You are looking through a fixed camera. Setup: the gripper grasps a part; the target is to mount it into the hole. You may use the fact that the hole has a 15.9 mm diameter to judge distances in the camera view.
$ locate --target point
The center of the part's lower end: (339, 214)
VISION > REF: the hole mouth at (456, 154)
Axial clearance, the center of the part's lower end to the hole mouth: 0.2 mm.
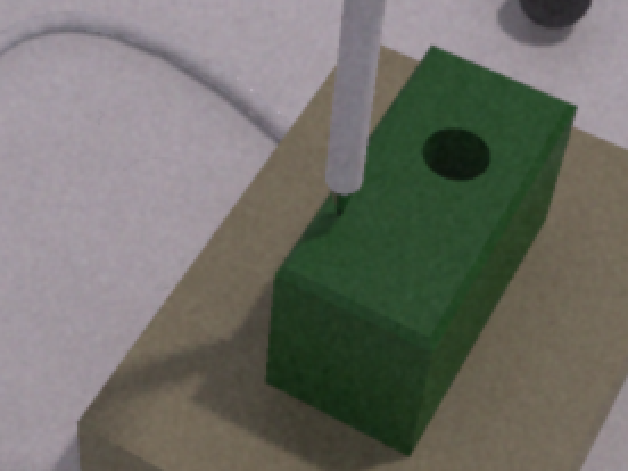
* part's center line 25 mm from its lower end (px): (347, 150)
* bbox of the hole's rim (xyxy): [422, 128, 490, 180]
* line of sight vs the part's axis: 34 degrees
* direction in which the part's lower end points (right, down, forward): [0.03, 0.62, 0.79]
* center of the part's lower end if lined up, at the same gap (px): (456, 153)
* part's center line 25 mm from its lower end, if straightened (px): (348, 145)
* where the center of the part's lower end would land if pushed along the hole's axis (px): (339, 214)
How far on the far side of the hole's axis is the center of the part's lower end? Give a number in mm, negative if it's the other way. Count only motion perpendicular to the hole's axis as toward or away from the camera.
-23
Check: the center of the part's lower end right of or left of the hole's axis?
left
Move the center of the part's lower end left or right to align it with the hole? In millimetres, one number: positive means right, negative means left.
24
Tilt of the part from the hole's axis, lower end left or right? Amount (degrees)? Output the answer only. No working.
0 degrees
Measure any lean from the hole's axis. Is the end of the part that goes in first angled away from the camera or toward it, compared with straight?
away
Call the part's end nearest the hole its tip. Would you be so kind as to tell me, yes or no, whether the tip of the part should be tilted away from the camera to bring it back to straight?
No
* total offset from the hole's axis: 34 mm
